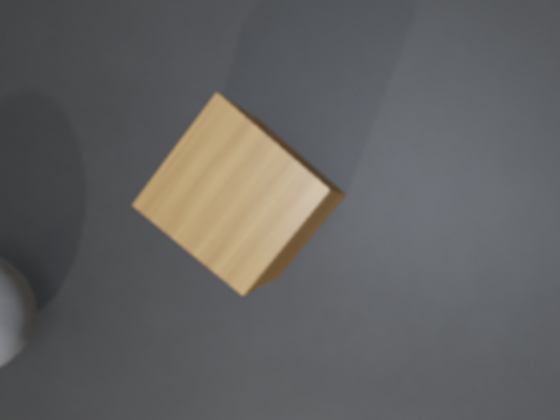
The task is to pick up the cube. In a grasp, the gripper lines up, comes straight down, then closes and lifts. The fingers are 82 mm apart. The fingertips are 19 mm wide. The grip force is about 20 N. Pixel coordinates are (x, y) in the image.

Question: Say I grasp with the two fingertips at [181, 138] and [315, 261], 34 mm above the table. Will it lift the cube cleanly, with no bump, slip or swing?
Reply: Yes.
